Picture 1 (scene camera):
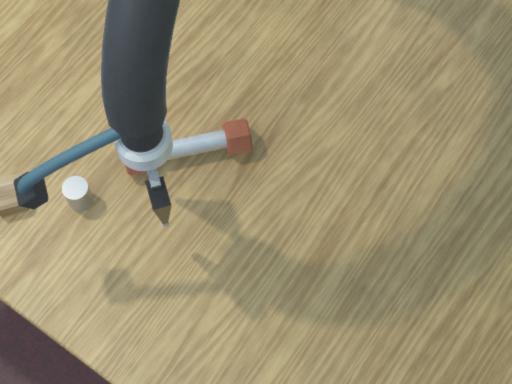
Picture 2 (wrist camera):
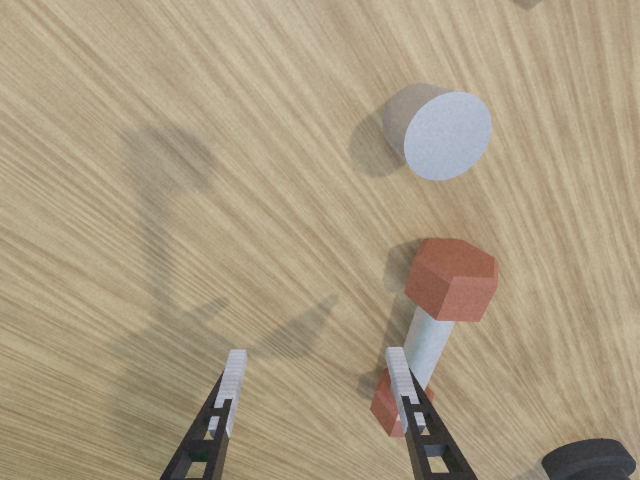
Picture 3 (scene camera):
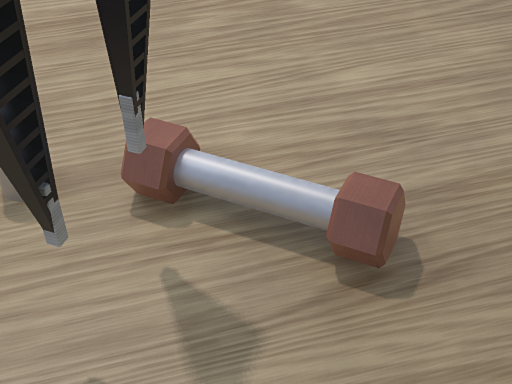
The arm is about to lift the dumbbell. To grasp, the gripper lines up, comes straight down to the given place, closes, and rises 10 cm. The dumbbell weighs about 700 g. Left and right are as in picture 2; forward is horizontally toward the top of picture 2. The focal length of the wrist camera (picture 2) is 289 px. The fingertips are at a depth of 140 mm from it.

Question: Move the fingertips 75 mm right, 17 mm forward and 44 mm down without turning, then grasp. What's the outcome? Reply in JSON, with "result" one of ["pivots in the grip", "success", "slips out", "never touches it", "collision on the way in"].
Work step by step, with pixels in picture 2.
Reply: Open fingertips: (387, 267) and (500, 266)
Their height above the table: 17 mm
Way in: clear.
The fingers overlap it by 25 mm from their tips.
Width at the pads: 48 mm
Once gripped, the pads press on it head-on.
Weight: about 700 g
Center of mass: (421, 350), 71 mm horizontally from the middle of where it's gripped
That's more twist than the pads can resist.
Answer: {"result": "pivots in the grip"}

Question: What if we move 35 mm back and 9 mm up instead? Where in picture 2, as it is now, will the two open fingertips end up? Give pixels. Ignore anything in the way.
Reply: (252, 411) and (381, 408)

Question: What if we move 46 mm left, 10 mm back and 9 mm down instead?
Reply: (164, 351) and (292, 349)
